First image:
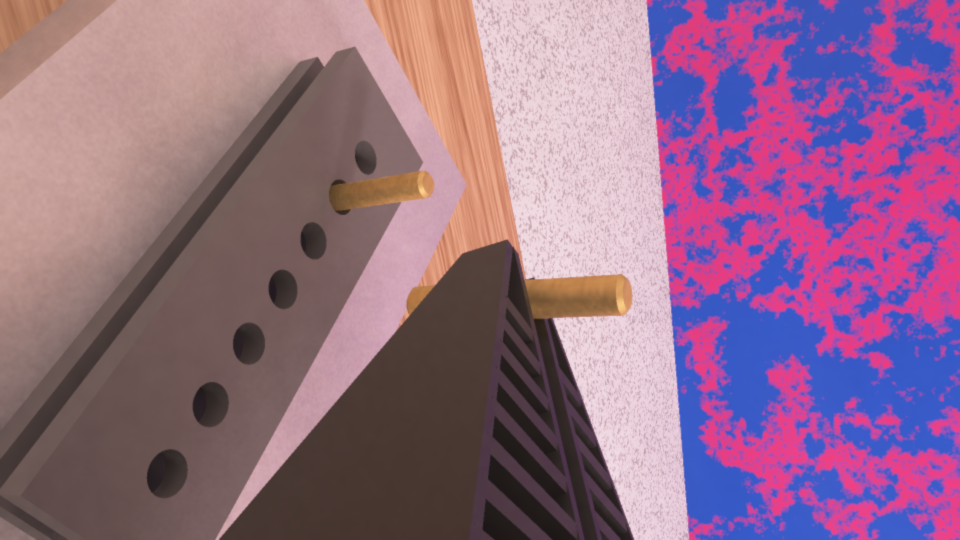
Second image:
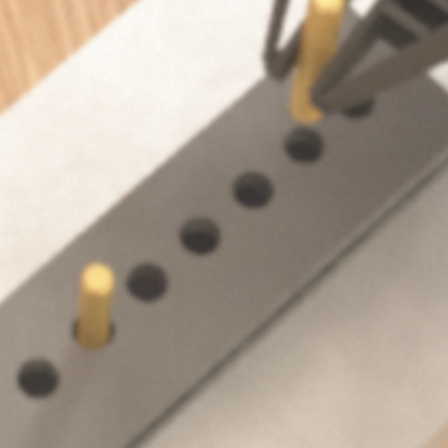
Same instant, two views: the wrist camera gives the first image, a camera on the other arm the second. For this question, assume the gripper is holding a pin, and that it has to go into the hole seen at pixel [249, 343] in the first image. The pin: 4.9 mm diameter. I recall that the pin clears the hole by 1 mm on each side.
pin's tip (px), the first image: (414, 304)
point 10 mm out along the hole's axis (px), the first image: (295, 341)
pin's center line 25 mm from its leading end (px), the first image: (589, 296)
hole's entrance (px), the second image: (252, 190)
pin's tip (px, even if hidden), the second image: (306, 109)
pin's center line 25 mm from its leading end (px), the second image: (323, 14)
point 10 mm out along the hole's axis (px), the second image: (259, 161)
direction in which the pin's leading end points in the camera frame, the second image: [0.06, 0.38, 0.92]
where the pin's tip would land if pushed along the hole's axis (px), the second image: (277, 217)
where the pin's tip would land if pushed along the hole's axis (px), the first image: (228, 316)

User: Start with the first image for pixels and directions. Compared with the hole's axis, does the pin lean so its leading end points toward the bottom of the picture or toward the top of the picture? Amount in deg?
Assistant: up, 1°

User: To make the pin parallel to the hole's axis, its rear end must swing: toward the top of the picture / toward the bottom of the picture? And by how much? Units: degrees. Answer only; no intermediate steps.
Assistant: up, 1°

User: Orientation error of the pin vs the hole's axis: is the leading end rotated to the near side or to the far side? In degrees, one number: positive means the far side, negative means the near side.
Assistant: -2

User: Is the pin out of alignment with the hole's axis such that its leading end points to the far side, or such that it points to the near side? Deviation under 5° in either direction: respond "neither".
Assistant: neither

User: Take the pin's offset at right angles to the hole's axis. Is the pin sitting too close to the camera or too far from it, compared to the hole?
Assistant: Too close

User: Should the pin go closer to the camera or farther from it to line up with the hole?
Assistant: Farther
